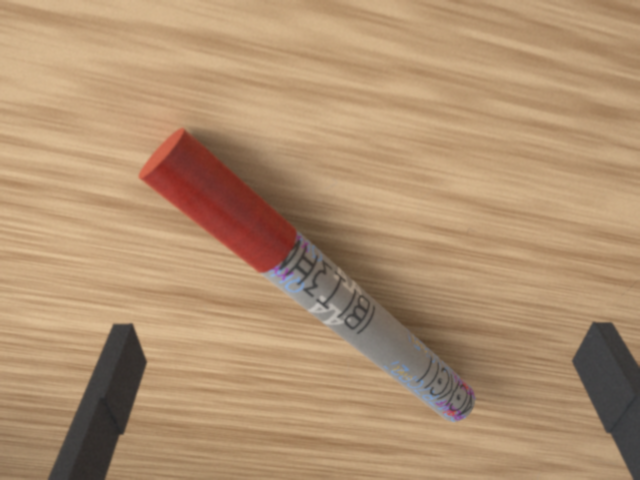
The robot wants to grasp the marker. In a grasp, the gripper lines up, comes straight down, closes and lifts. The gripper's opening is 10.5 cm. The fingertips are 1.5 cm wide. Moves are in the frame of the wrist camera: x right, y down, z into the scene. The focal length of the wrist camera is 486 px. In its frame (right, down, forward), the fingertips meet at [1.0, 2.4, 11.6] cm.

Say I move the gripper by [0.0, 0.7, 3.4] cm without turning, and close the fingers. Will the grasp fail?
Yes.
